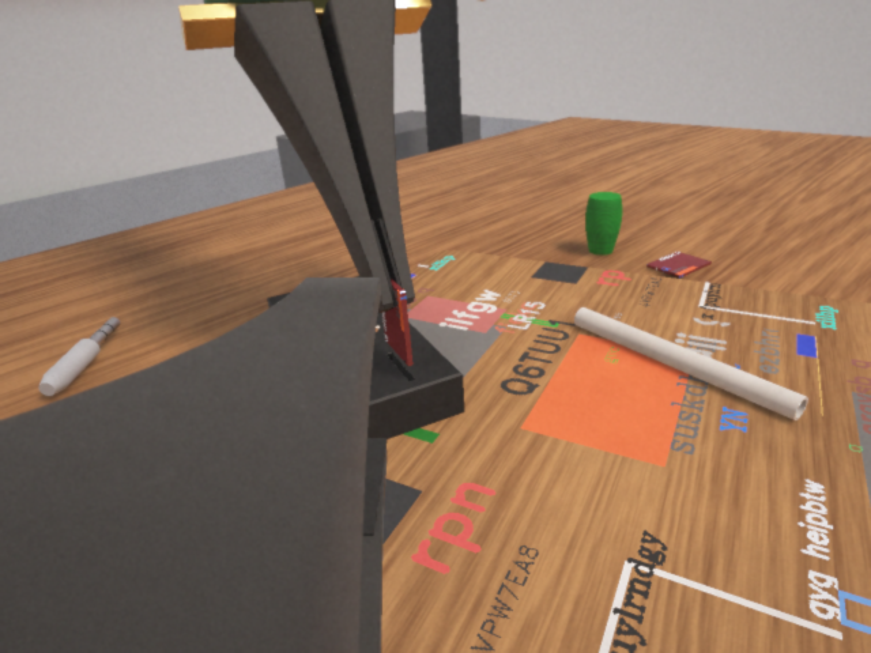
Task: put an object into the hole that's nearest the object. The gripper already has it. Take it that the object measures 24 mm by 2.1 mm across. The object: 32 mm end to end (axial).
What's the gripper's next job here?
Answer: It's lined up and straight, so slide it straight in.
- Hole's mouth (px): [400, 366]
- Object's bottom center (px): [398, 352]
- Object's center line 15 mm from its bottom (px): [395, 320]
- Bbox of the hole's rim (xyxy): [386, 352, 415, 381]
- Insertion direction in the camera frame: [0.06, 0.88, 0.47]
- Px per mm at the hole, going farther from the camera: 1.3
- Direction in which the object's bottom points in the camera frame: [0.07, 0.88, 0.47]
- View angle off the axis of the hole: 58°
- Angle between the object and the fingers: 31°
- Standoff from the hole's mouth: 6.5 mm
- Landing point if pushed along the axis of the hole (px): [400, 366]
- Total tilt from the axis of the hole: 0°
